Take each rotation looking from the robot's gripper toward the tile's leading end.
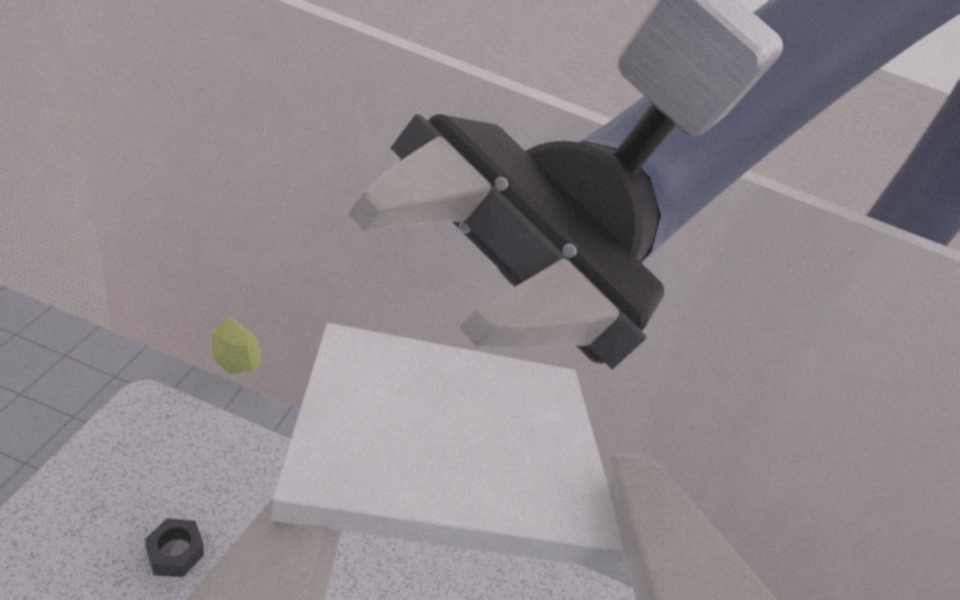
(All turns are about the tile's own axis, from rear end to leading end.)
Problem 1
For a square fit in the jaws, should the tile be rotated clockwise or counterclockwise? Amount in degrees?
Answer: 14.5° counterclockwise
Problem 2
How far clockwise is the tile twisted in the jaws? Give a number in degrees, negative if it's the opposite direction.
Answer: 14.5
